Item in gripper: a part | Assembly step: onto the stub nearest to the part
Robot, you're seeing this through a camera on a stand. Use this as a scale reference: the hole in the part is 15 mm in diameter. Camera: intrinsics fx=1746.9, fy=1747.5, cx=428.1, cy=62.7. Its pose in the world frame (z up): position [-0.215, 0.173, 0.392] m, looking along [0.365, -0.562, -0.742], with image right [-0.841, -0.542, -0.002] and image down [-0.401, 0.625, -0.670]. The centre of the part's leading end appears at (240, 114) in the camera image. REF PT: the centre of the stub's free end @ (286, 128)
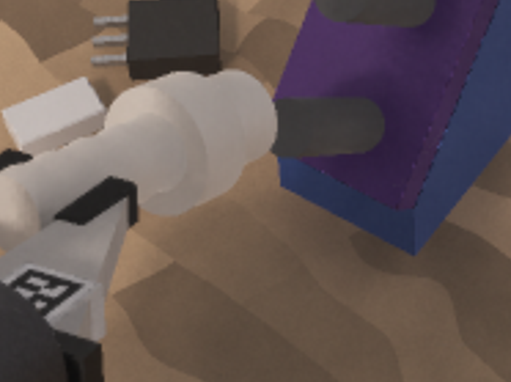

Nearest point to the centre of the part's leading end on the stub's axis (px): (242, 130)
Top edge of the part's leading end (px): (231, 69)
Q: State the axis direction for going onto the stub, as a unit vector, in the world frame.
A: [0.00, -0.72, -0.69]
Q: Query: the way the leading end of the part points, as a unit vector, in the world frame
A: [-0.04, -0.89, -0.45]
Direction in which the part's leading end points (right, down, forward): [0.52, -0.24, 0.82]
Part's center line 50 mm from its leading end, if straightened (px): (118, 118)
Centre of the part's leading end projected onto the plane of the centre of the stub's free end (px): (284, 113)
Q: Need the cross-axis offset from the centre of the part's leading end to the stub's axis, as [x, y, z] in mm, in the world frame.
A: [-1.9, 2.0, -2.1]
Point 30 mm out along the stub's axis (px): (224, 131)
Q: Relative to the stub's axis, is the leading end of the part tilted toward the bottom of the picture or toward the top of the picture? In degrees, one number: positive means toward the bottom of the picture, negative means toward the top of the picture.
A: -14
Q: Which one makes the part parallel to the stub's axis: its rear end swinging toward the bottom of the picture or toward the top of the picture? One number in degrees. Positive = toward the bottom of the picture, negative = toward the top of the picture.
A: -14
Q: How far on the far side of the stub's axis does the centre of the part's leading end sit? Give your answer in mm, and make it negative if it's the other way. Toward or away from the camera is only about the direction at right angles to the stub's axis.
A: 0.4
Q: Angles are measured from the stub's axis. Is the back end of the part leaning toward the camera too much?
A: No
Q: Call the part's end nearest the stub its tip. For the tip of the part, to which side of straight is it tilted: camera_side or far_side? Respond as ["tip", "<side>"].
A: ["tip", "camera_side"]
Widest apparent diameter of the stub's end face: 60 px
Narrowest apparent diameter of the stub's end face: 53 px
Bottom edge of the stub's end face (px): (287, 158)
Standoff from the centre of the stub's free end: 21.9 mm
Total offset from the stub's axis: 3.5 mm
